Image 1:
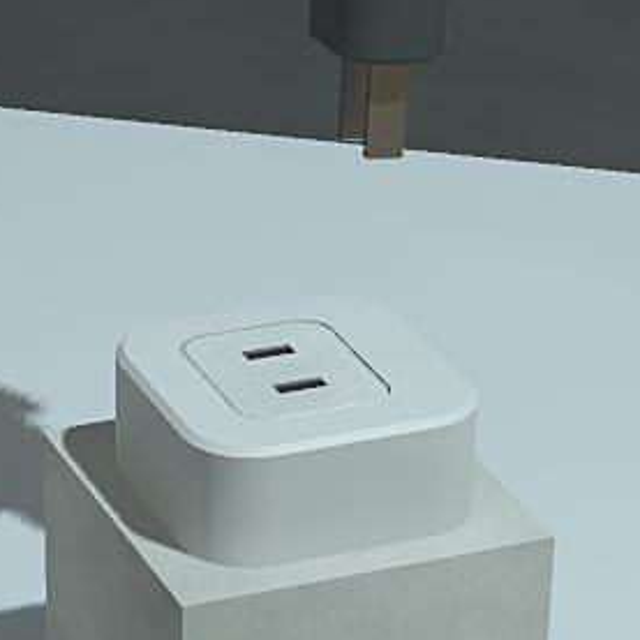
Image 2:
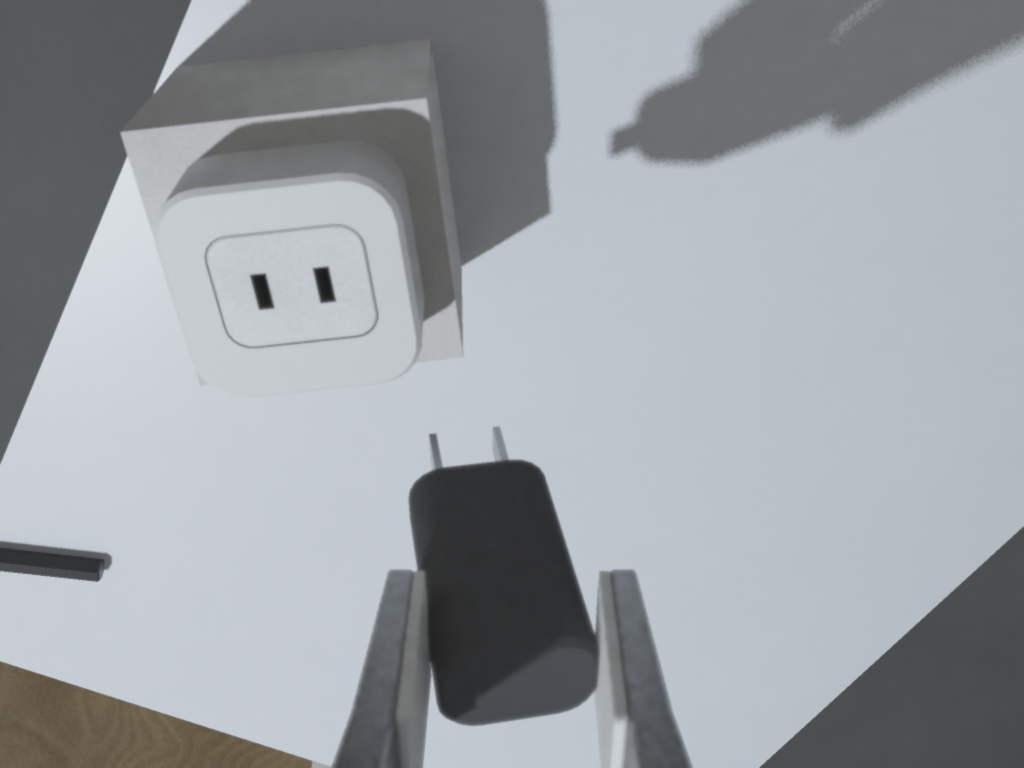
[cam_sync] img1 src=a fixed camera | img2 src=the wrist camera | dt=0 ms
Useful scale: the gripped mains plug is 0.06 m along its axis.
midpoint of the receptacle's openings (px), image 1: [284, 368]
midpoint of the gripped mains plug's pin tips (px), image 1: [370, 149]
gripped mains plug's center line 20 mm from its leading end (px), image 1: [377, 26]
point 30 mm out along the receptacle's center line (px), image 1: [288, 189]
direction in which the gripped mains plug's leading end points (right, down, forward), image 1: [-0.03, 0.91, 0.41]
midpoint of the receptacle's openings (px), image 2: [293, 288]
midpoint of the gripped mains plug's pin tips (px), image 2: [464, 441]
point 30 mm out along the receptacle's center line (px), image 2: [270, 365]
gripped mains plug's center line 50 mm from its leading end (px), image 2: [509, 637]
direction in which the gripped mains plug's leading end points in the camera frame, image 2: [-0.18, -0.59, 0.79]
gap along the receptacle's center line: 20.4 mm
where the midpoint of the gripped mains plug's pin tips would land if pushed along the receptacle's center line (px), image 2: [463, 386]
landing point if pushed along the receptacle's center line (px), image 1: [366, 265]
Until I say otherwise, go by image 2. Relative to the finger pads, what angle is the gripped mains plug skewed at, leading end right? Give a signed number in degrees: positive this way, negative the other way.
-10.5
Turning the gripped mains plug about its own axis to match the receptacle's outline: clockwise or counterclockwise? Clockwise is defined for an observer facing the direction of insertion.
counterclockwise
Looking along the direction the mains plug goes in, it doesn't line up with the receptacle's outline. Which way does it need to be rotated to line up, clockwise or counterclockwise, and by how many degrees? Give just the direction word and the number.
counterclockwise 5.5
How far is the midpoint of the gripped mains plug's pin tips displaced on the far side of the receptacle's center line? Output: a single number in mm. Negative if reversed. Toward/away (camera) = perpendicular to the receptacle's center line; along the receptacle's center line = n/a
18.4
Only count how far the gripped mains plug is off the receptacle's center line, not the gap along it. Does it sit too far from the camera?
Yes.
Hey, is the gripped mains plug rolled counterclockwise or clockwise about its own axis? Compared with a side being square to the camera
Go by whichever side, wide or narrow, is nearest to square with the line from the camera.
clockwise
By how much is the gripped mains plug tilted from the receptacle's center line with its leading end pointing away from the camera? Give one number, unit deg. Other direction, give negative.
-2.7
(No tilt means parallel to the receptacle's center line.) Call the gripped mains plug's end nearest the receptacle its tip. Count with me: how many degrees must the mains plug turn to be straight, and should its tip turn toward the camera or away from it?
2.7 degrees, away from the camera.
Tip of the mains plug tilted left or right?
Left
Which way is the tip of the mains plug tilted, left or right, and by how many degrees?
Left, 8.2 degrees
